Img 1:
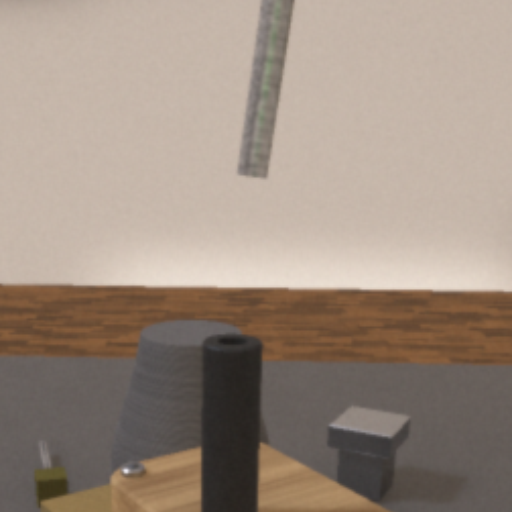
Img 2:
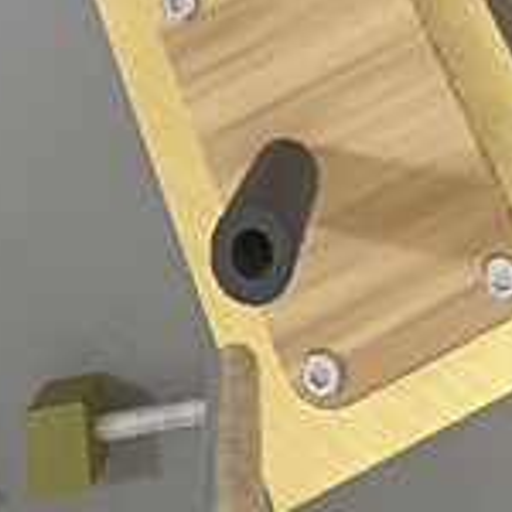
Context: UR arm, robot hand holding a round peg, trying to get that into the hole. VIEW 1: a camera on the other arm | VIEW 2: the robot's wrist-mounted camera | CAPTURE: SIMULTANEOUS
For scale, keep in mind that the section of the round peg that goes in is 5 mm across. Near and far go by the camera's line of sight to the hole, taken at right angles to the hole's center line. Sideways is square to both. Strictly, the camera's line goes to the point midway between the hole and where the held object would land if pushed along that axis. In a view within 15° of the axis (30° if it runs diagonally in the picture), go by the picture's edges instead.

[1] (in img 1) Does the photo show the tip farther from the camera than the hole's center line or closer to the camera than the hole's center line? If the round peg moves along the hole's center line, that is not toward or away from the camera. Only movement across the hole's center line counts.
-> closer
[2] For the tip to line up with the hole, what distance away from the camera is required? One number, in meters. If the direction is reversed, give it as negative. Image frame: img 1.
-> 0.002
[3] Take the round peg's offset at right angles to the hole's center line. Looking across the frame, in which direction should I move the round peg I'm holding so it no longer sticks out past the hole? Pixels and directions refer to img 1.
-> To the left.
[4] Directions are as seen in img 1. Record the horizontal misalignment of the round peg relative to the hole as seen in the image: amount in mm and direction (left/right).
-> 3 mm right
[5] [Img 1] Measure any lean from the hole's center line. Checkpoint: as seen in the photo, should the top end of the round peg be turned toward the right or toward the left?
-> left
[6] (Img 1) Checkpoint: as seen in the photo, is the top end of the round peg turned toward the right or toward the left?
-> right
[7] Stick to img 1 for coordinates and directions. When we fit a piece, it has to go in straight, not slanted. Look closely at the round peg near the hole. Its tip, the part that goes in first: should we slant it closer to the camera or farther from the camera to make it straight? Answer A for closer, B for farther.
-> B
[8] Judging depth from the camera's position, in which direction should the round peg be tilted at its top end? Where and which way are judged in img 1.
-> Toward the camera's position
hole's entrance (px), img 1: (232, 341)
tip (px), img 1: (251, 176)
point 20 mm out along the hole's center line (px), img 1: (234, 224)
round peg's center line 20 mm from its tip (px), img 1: (271, 42)
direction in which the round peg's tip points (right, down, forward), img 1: [-0.14, 0.95, 0.30]
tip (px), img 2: (235, 374)
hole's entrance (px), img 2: (252, 254)
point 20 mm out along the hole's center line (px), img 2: (224, 317)
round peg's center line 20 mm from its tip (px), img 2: (231, 470)
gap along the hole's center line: 0.028 m
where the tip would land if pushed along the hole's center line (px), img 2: (271, 274)
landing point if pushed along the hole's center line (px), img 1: (247, 343)
